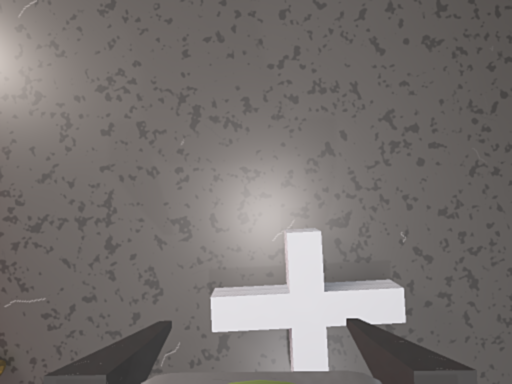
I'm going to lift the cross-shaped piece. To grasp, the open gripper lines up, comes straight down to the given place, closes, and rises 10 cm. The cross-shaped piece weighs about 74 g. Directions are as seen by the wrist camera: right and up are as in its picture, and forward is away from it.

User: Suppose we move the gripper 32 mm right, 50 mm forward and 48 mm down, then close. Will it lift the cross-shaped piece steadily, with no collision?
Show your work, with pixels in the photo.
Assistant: Open fingertips: (241, 366) and (374, 365)
Their height above the table: 7 mm
Way in: clear.
The fingers overlap it by 13 mm from their tips.
Width at the pads: 20 mm
Once gripped, the pads press on it head-on.
Weight: about 74 g
Center of mass: (305, 304), 40 mm horizontally from the middle of where it's gripped
The pads can hold that.
Answer: Yes

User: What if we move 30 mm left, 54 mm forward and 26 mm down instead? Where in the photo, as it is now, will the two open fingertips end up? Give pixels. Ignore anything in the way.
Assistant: (146, 331) and (277, 329)

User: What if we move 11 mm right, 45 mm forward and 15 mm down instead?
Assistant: (207, 318) and (343, 316)

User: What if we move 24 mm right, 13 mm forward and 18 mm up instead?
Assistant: (223, 279) and (384, 277)

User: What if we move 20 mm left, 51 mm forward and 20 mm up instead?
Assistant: (161, 260) and (293, 258)

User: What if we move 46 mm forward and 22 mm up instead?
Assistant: (190, 259) and (326, 257)

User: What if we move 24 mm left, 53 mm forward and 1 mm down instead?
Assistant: (155, 292) and (287, 290)

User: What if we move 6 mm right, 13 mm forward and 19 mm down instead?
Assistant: (189, 350) and (351, 348)
